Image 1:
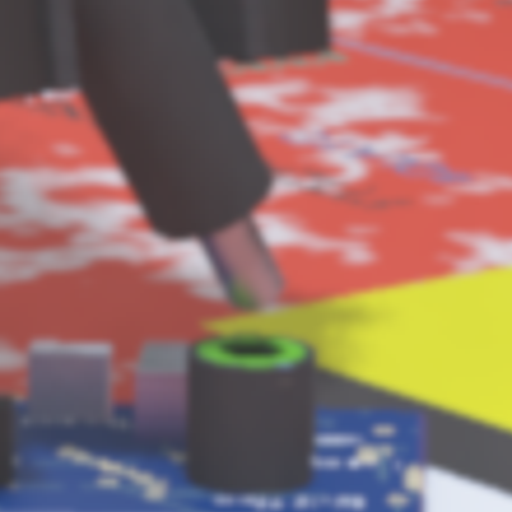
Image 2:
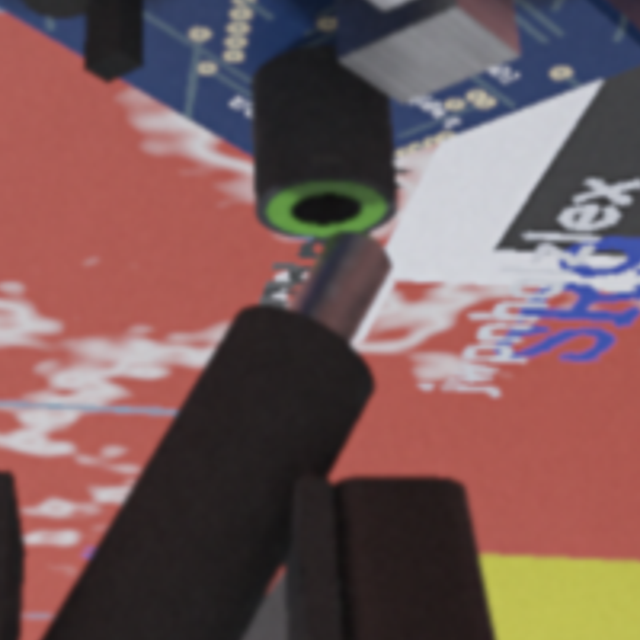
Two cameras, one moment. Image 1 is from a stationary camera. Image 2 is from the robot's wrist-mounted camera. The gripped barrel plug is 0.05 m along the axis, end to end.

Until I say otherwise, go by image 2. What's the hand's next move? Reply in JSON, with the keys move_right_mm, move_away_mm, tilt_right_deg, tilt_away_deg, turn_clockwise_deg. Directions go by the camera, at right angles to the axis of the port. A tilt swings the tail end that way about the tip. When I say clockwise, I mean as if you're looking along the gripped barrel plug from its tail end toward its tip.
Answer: {"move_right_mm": -2.8, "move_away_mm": 1.2, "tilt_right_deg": 28, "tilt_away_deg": 10, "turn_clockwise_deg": 0}
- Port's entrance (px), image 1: (252, 350)
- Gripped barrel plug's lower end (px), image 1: (260, 298)
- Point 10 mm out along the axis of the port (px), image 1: (253, 243)
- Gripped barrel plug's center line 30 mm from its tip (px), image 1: (121, 22)
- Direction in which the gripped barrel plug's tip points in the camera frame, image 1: [0.25, 0.75, 0.61]
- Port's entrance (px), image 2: (326, 209)
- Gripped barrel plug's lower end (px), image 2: (364, 246)
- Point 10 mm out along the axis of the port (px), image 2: (332, 323)
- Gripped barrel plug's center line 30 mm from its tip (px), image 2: (182, 567)
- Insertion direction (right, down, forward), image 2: [0.03, -0.87, 0.49]
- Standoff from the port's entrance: 4.1 mm
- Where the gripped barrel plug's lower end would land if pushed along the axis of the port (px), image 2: (361, 200)
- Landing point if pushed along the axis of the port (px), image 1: (260, 341)
